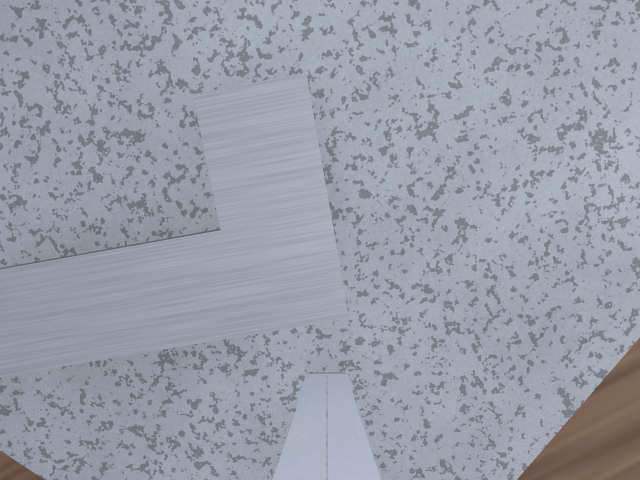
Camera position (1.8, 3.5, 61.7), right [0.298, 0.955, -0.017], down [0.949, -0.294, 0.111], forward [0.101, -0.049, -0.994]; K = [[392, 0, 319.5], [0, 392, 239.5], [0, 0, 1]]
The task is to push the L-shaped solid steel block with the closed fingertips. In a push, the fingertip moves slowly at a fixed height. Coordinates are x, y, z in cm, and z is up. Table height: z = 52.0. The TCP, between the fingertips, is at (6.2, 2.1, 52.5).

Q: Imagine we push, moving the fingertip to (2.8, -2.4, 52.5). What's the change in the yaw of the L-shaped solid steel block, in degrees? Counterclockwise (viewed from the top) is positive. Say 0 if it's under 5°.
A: -17
